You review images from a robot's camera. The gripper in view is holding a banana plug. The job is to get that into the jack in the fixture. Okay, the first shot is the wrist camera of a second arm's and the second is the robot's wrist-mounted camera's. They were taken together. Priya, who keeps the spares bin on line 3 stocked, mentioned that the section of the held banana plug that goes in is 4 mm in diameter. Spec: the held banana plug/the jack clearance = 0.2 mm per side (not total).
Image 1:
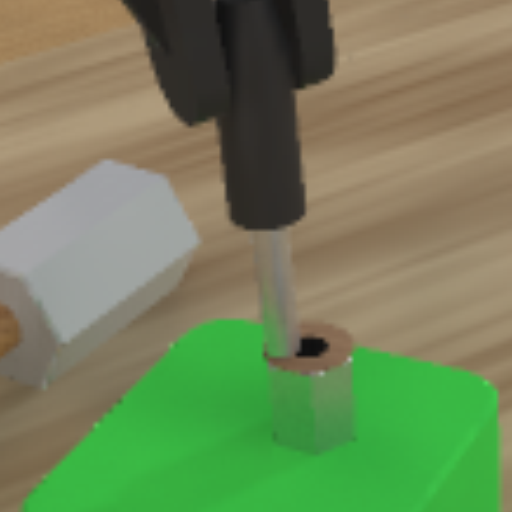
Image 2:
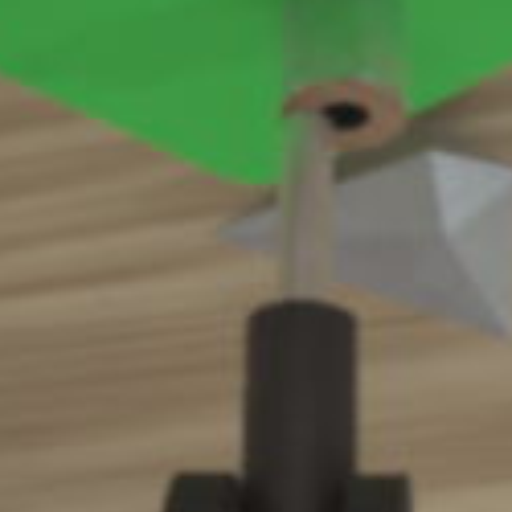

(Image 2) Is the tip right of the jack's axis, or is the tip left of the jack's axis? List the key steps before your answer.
Tip at (307, 119), jack at (343, 116)
Gap along the axis ≈ 0.2 mm
Pushed straight in, it lands at (307, 117)
Its miss has a component of 36.7 px left
Scale that way ≈ 12.54 px/mm
Offset = 36.7 / 12.54 = 2.9 mm
=> Left
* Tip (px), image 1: (283, 352)
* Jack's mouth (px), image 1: (308, 347)
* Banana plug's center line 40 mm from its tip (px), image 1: (245, 21)
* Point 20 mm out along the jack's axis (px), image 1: (298, 190)
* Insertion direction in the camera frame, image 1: [0.04, 0.84, 0.55]
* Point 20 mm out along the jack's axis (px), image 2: (350, 346)
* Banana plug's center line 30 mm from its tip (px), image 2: (299, 480)
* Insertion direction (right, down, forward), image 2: [-0.08, -0.92, 0.38]
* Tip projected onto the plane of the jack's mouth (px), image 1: (283, 353)
